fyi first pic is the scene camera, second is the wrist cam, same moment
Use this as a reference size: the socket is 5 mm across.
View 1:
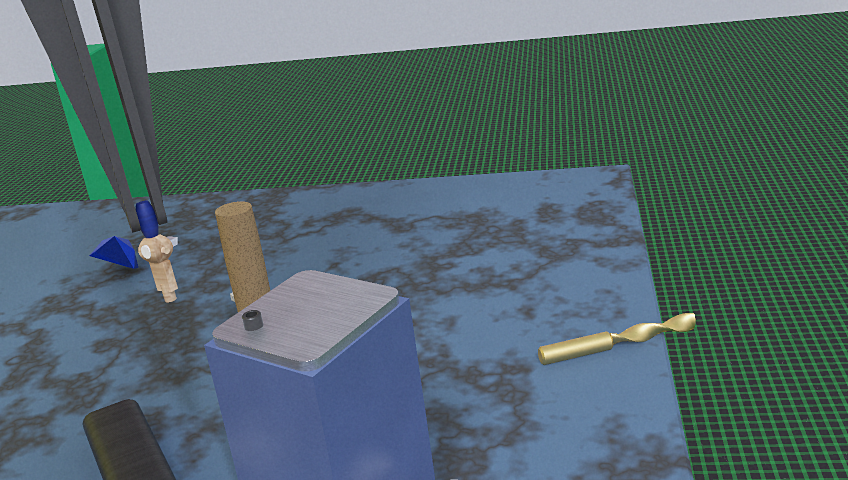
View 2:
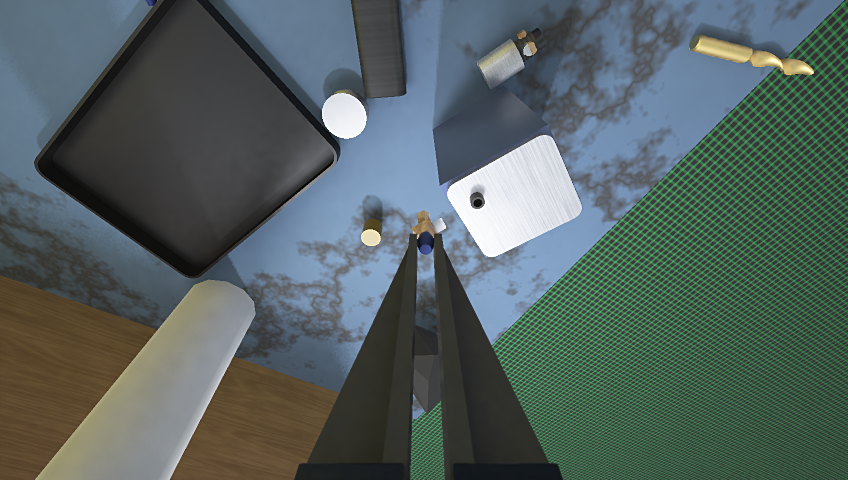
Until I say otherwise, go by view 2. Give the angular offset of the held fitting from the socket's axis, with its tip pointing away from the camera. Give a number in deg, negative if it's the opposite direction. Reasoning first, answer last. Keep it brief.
If it were straight, the held fitting would be seen about 28° from end-on
It's seen about 20° from end-on
Its rear end leans 28 - 20 = 8° toward the camera, so its tip points away from the camera
Answer: 8
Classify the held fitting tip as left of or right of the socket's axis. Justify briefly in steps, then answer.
Tip at [425, 215], socket at [477, 203]
Gap along the axis ≈ 16.2 mm
Pushed straight in, it lands at [424, 201]
Its miss has a component of 51.9 px left
Scale that way ≈ 1.81 px/mm
Offset = 51.9 / 1.81 = 28.7 mm
Answer: Left
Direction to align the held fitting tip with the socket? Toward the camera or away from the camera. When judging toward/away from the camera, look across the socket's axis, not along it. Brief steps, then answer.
View 2: tip at [425, 215], socket at [477, 203]
View 1: tip at [170, 300], socket at [251, 314]
Let g be the gap along the axis, d the offset away from view 2's camera, and s the offset to the right in view 2
s ≈ -28.7 mm
In view 2 it looks -2.3 mm out along the axis: 0.47 g + 0.87 d + 0.13 s = -2.3
In view 1 it looks 12.7 mm out along the axis: 0.89 g - 0.43 d + 0.16 s = 12.7
Solving: g = 16.0 mm, d = -7.0 mm
Answer: Away
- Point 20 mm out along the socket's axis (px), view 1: [241, 271]
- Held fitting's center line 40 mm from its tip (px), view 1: [142, 205]
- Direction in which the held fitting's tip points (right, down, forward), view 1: [0.19, 0.93, 0.30]
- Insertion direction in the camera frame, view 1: [0.12, 0.90, 0.42]
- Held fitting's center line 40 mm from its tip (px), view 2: [425, 248]
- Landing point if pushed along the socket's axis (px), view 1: [180, 335]
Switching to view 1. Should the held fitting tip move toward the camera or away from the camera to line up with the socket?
Away
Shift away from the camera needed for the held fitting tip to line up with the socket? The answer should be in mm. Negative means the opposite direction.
2.4
